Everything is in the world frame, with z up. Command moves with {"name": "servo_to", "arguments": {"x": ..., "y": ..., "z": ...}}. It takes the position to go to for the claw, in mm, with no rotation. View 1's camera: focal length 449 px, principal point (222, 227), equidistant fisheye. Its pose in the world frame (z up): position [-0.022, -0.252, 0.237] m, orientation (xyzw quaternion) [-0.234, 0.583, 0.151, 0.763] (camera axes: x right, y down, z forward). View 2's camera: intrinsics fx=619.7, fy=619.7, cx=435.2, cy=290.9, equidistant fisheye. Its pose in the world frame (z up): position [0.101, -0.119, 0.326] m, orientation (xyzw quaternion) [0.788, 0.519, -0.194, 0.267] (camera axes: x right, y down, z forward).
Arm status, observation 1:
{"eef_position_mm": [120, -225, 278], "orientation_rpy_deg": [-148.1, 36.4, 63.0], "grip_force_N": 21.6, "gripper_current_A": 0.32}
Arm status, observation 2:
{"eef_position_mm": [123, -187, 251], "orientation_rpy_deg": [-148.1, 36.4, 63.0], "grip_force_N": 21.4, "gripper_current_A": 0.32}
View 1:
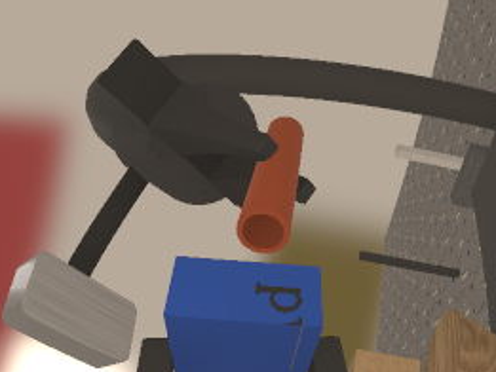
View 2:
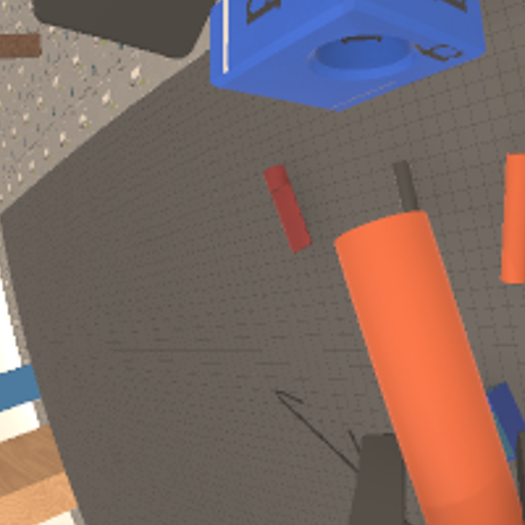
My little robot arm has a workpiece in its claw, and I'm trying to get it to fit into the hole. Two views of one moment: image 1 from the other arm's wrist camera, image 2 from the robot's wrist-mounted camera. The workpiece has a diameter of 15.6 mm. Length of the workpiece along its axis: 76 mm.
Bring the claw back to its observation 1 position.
{"name": "servo_to", "arguments": {"x": 120, "y": -225, "z": 278}}
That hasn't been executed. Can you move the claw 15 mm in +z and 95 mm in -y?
{"name": "servo_to", "arguments": {"x": 123, "y": -282, "z": 266}}
